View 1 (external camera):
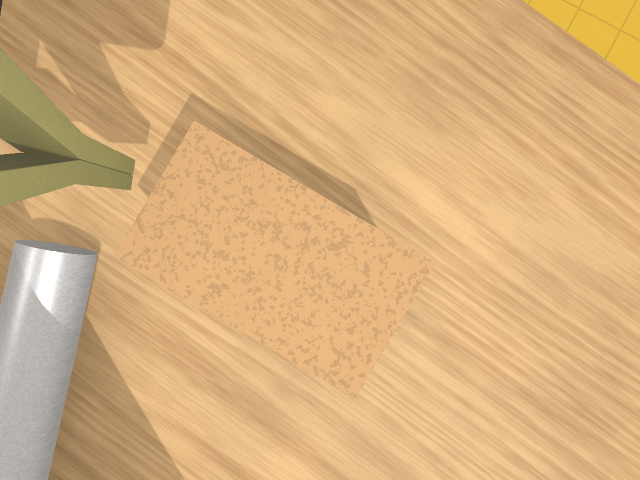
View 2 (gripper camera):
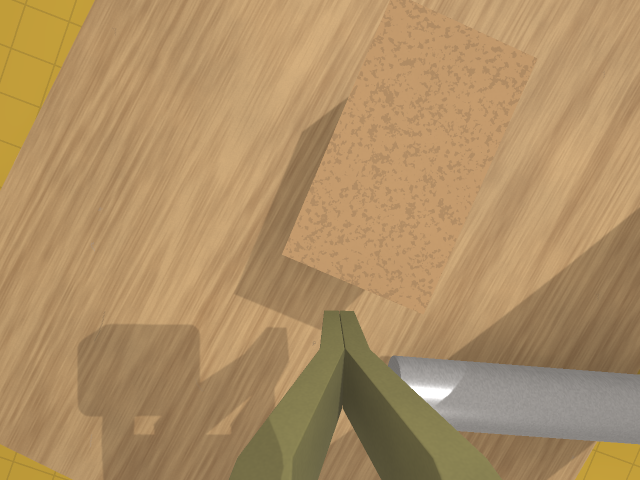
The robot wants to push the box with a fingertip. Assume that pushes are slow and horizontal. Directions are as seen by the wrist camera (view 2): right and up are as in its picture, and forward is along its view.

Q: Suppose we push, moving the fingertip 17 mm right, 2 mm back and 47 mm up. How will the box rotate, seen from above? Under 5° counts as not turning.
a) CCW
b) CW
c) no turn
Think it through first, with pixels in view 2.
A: The push goes from (338, 336) to (384, 211).
In view 2, it goes mostly up.
The center of mass is at (383, 173). Projected to the push's height, it's at (401, 161).
The push's line passes through the center of mass.
Pushing up, through the center of mass, slides it with almost no turn.
Answer: c
